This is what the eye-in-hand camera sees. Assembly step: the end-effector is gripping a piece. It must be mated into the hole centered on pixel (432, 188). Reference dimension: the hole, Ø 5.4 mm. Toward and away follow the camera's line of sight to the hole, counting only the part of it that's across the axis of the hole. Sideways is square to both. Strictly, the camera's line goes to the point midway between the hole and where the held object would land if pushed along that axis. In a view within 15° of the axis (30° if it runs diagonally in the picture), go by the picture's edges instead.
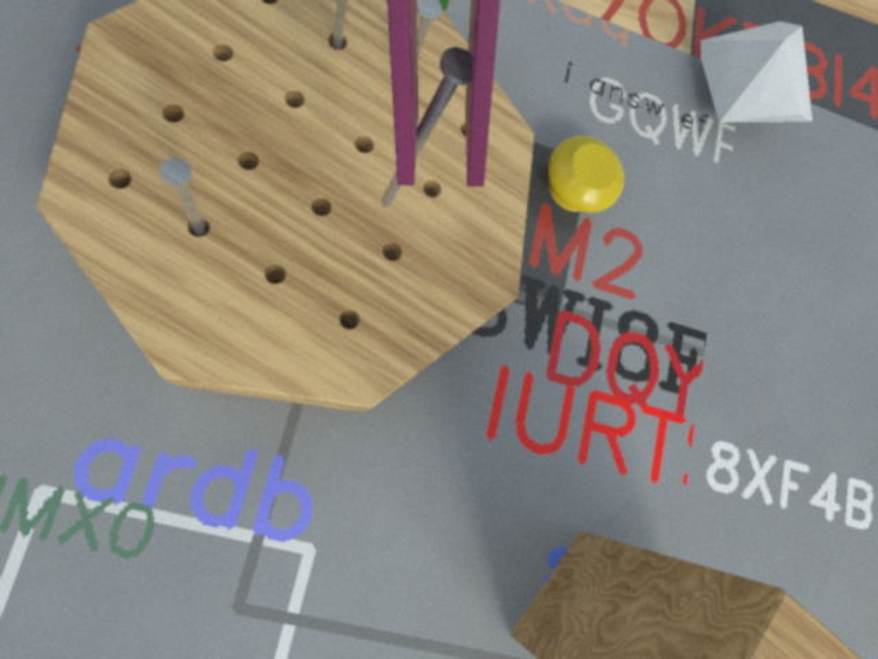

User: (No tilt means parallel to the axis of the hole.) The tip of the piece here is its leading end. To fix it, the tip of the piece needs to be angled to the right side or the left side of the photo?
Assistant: It needs to be angled to the right side.
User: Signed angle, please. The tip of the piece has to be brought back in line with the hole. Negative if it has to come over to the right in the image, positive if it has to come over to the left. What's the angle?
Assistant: -2.6°
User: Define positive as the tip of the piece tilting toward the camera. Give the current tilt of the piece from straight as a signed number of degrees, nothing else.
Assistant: 5.8
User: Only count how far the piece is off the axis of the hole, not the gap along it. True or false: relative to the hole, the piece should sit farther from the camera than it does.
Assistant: True
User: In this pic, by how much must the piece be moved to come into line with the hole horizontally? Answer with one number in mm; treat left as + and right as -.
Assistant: -9 mm
